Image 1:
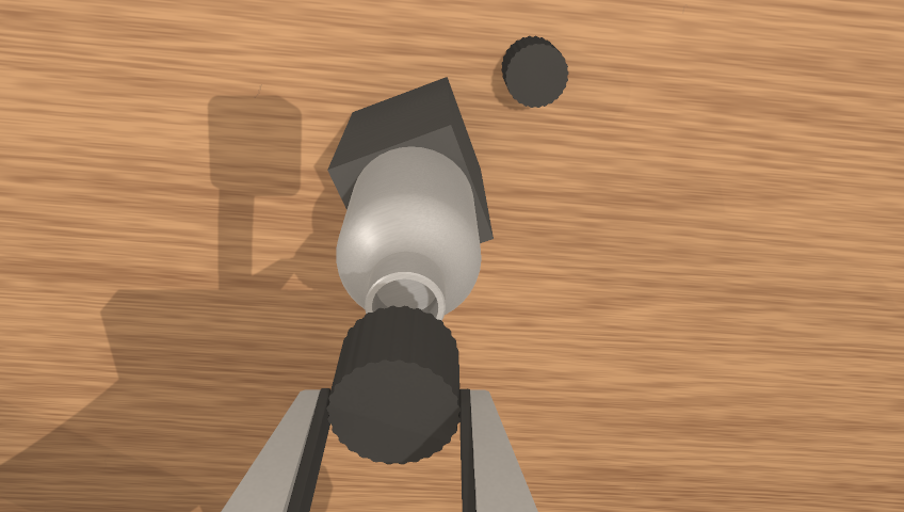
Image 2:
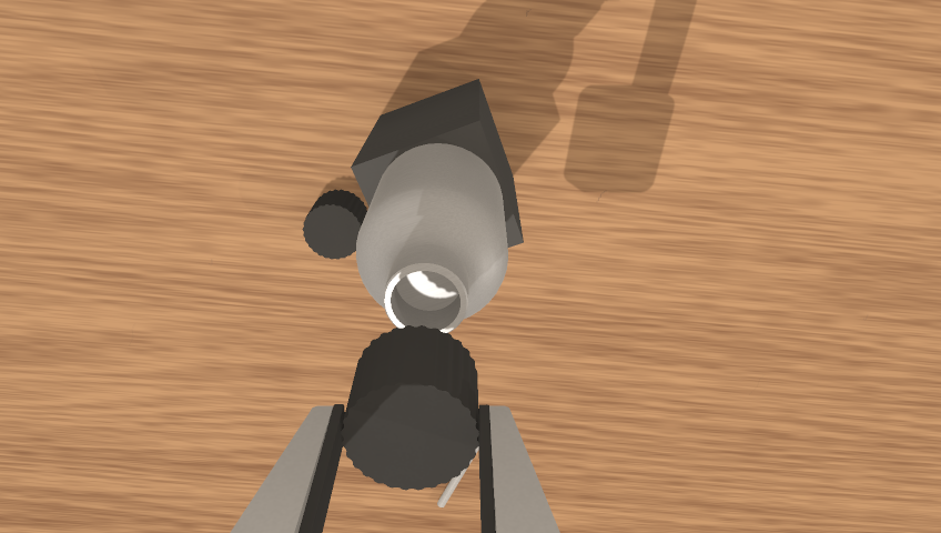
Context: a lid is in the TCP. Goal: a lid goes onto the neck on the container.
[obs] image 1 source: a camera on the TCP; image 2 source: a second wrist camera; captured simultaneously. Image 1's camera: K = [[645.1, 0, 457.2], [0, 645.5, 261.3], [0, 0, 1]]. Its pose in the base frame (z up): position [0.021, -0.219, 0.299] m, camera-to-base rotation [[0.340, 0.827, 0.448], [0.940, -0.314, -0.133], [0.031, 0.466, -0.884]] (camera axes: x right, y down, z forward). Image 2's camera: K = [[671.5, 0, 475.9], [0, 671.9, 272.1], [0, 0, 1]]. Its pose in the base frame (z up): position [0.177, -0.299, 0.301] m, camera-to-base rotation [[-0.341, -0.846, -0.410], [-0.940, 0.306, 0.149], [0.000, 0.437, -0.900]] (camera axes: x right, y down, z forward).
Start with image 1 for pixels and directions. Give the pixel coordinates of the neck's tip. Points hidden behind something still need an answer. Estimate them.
(405, 308)

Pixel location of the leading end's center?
(400, 355)

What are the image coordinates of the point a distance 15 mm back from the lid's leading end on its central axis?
(395, 397)

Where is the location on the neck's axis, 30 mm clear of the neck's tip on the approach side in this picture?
(399, 377)

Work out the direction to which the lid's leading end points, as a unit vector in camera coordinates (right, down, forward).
[-0.02, -0.45, 0.89]

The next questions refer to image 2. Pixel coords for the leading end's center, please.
(417, 377)

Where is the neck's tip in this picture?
(425, 302)

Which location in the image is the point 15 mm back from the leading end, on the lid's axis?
(412, 420)

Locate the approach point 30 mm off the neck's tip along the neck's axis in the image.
(416, 368)

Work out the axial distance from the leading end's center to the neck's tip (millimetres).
27.3

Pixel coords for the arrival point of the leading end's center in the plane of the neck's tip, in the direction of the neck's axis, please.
(425, 316)

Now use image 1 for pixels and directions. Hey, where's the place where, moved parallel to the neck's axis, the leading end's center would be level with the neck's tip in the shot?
(405, 295)

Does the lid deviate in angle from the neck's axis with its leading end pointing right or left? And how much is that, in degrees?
1° right

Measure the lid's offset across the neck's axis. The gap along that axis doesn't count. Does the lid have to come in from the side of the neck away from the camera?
No

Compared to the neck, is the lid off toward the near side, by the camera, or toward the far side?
Toward the near side, 4.0 mm.
